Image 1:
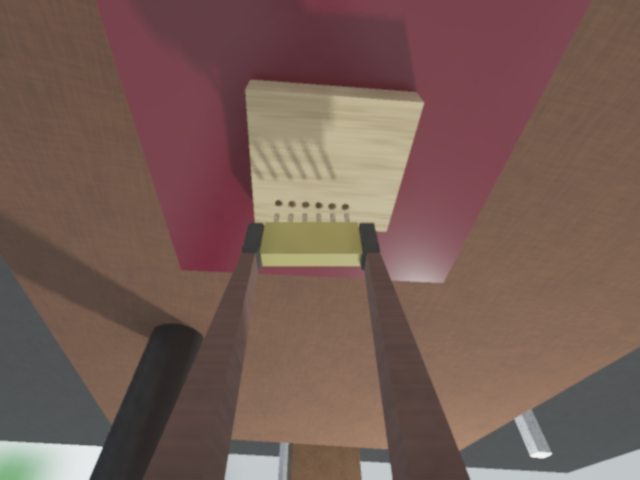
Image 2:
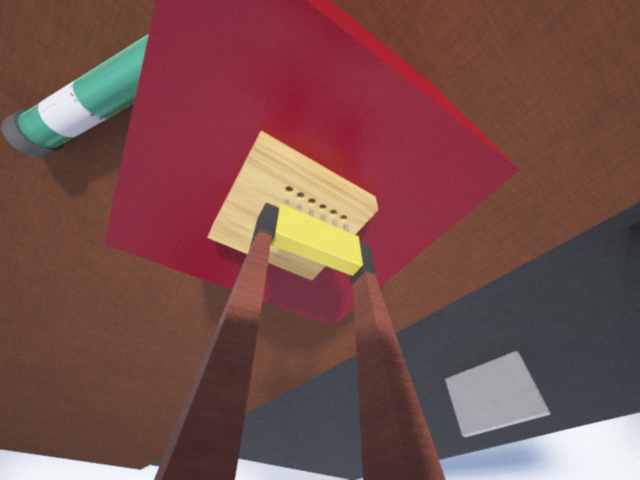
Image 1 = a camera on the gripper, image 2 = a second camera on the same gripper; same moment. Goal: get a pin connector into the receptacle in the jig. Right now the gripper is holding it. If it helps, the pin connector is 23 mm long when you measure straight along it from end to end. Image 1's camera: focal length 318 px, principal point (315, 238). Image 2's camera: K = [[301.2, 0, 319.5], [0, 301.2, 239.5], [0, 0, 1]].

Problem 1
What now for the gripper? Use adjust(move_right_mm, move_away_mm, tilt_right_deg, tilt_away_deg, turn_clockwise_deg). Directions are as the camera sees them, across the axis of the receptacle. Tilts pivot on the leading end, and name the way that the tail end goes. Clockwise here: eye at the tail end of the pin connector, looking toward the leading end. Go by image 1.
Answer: adjust(0.0, 0.0, 0, 0, 4)
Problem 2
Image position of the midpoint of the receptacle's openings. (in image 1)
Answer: (311, 205)
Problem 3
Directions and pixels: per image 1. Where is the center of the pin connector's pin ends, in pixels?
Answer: (311, 215)
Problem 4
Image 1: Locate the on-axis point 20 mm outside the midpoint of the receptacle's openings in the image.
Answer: (311, 240)
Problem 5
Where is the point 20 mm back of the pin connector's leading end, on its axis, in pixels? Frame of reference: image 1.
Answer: (311, 253)
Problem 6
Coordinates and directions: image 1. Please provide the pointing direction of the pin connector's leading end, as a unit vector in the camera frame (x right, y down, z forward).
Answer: [0.00, -0.67, 0.74]
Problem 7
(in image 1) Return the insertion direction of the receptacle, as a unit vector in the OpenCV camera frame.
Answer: [0.00, -0.67, 0.74]
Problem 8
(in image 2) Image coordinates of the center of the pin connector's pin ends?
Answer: (317, 213)
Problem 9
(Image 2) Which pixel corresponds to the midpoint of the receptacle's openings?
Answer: (317, 204)
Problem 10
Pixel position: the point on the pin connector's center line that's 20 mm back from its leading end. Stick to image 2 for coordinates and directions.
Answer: (317, 249)
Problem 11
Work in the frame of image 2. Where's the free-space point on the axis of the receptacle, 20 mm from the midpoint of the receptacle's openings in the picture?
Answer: (317, 238)
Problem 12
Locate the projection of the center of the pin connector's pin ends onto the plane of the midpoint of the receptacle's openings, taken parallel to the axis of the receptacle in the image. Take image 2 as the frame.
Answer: (317, 204)
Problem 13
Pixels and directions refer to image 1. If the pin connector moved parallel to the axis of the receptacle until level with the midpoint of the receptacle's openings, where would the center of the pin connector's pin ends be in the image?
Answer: (311, 205)
